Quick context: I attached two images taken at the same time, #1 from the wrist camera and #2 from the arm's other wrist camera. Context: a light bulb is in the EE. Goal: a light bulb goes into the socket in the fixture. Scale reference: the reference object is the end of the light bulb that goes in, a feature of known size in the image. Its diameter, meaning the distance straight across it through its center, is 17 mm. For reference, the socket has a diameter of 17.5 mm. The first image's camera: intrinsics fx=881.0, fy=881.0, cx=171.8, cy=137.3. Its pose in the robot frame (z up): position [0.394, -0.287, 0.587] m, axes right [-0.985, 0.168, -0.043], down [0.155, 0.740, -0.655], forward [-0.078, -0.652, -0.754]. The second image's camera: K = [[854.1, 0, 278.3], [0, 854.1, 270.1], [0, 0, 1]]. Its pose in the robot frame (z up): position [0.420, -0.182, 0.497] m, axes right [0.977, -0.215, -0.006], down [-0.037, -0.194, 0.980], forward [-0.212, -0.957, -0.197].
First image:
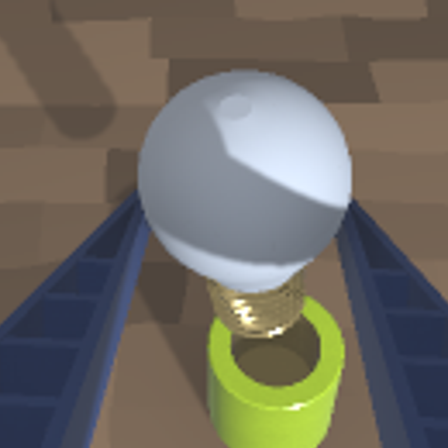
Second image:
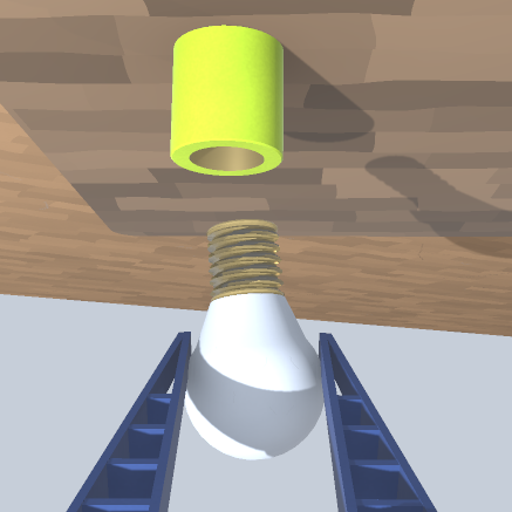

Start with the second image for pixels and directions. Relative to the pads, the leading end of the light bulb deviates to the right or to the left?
Left

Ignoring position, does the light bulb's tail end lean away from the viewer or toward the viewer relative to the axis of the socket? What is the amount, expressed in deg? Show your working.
If it were straight, the light bulb would be seen about 76° from end-on
It's seen about 74° from end-on
Its tail end leans 76 - 74 = 2° toward the viewer, so its leading end points away from the viewer
So: Toward, 2 degrees

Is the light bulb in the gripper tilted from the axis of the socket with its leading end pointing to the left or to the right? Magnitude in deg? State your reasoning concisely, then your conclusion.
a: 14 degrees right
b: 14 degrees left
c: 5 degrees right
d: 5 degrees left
Leading end at (242, 228)
50 mm back along its center line: (259, 450)
If it were straight, that would be at (239, 451)
The difference has a component of 20.3 px to the right
At about 4.6 px/mm, that's 20.3 / 4.6 = 4.4 mm
Its tail end leans asin(4.4 / 50) = 5° that way, so its leading end points to the left
So: d

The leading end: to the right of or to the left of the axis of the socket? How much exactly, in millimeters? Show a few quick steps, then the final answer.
Leading end at (242, 228), socket at (226, 159)
Gap along the axis ≈ 16.6 mm
Pushed straight in, it lands at (243, 159)
Its miss has a component of 16.4 px to the right
Scale that way ≈ 4.29 px/mm
Offset = 16.4 / 4.29 = 3.8 mm
So: Right, 3.8 mm
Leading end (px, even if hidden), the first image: (258, 297)
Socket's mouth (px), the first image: (275, 344)
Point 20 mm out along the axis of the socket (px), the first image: (280, 290)
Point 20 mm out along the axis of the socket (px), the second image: (225, 242)
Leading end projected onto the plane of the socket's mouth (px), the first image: (255, 342)
